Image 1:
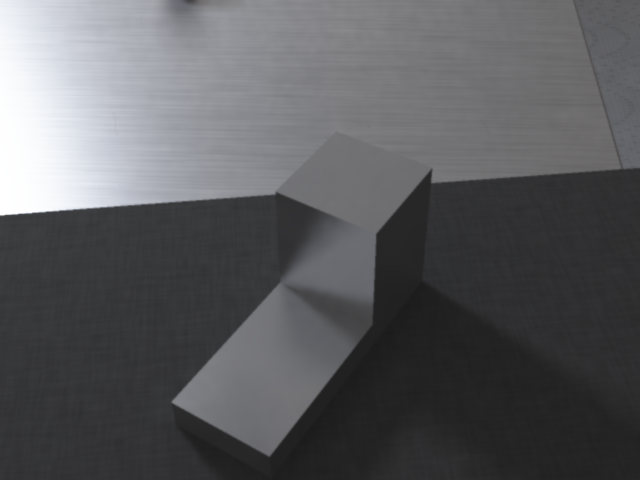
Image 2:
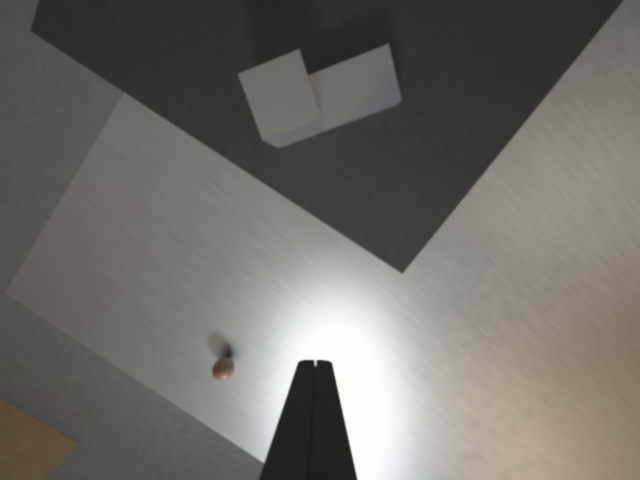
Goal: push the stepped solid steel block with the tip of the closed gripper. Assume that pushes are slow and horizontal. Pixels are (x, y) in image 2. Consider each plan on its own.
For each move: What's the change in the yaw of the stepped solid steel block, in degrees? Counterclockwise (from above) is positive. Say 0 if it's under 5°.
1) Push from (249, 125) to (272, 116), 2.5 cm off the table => 0
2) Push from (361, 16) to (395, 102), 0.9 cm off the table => -30
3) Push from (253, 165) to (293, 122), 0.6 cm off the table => 0
